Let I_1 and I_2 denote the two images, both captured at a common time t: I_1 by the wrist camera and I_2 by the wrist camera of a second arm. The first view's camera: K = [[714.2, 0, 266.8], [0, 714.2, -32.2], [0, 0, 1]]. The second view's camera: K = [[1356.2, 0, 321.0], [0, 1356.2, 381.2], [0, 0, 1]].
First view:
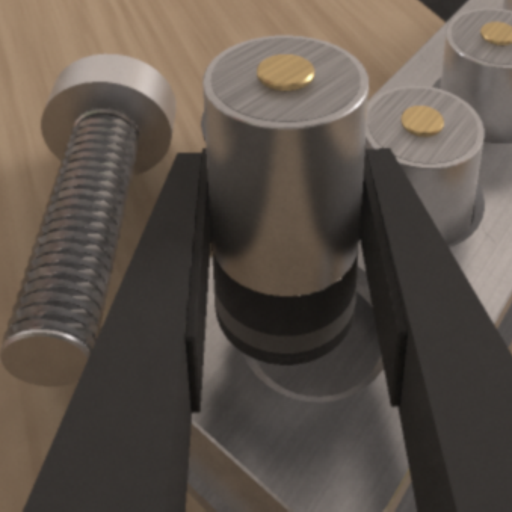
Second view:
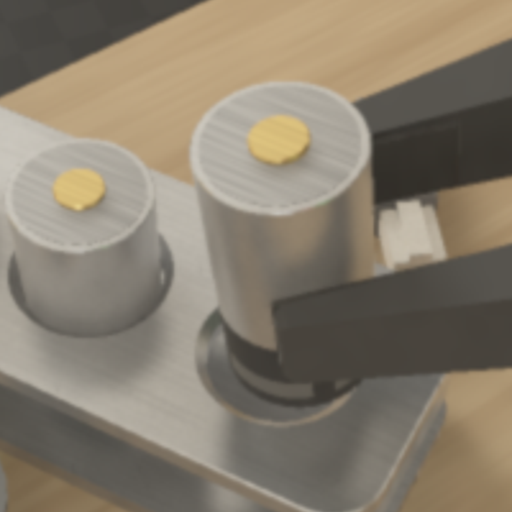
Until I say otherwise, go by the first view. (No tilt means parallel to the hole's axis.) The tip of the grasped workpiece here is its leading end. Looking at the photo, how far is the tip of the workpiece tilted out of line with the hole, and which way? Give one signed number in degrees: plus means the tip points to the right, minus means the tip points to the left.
-2°
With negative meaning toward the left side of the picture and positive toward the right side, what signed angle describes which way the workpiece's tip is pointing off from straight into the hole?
-2°
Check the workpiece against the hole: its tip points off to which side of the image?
Left
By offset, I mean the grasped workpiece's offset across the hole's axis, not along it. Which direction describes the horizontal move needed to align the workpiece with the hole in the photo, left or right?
Right
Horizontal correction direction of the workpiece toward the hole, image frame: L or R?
R
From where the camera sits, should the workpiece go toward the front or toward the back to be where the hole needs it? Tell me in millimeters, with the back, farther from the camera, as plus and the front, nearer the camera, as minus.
+2.6 mm
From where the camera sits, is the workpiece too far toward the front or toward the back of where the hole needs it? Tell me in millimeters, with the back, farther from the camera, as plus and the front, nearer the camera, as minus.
-2.6 mm
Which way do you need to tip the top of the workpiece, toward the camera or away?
toward
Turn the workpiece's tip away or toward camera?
away
